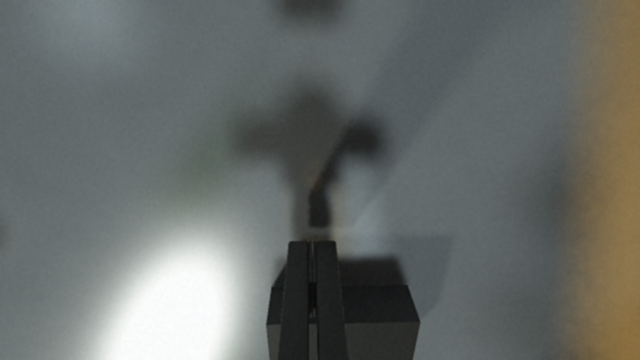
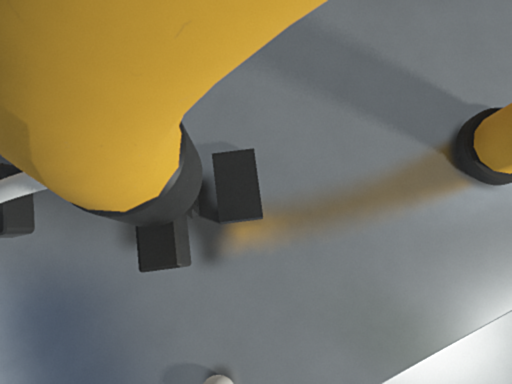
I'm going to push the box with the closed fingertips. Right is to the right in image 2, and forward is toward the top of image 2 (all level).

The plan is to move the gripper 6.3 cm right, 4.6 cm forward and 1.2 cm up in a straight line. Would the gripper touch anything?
Yes
